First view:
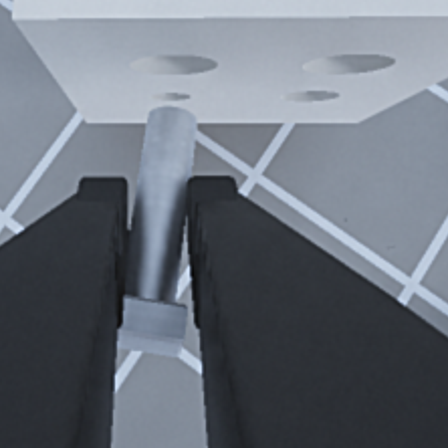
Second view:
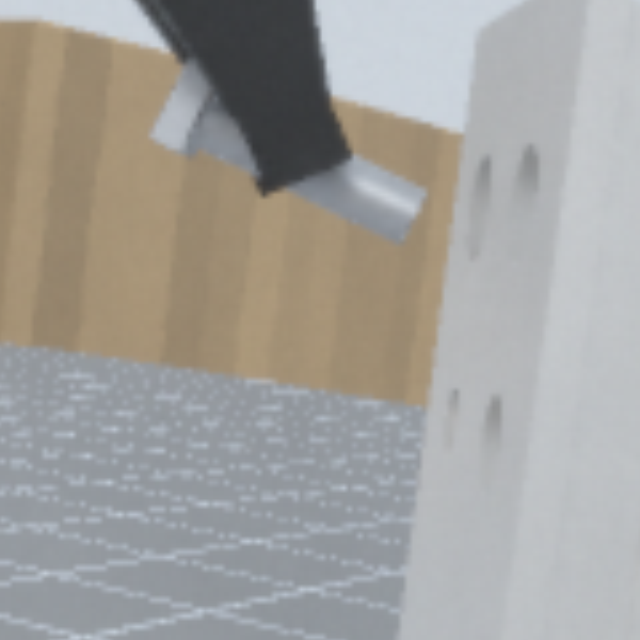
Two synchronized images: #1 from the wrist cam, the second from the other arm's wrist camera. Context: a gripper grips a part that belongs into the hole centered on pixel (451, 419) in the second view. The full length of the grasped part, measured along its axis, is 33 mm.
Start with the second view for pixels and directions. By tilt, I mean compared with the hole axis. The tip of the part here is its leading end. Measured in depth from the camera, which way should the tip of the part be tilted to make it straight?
Away from the camera

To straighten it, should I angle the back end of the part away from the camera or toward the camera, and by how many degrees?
Toward the camera, 8 degrees

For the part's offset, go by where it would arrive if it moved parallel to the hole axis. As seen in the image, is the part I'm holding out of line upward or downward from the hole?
upward

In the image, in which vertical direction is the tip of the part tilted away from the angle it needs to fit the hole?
Down

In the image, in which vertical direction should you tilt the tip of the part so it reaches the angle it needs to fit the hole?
Up
